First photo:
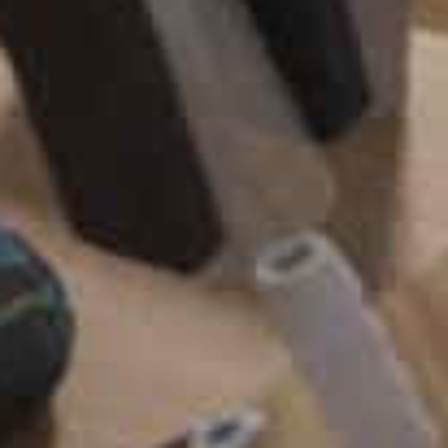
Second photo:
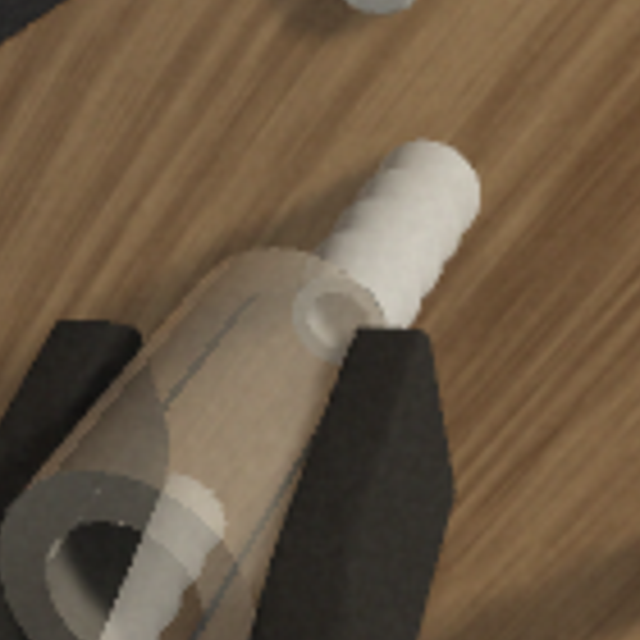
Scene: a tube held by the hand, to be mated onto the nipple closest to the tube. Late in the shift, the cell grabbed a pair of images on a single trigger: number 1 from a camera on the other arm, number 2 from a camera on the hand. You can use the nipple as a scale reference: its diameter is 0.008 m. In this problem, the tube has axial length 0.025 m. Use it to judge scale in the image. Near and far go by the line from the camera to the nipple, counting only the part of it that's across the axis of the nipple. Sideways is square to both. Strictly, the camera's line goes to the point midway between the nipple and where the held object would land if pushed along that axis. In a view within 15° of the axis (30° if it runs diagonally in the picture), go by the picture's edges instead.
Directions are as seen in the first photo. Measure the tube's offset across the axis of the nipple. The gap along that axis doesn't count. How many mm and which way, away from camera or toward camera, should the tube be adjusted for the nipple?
1 mm away from the camera.

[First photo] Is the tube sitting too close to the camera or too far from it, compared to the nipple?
Too close

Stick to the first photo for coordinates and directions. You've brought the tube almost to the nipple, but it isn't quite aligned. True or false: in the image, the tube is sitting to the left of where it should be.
True

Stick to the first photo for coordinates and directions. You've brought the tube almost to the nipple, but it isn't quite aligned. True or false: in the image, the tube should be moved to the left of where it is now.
False
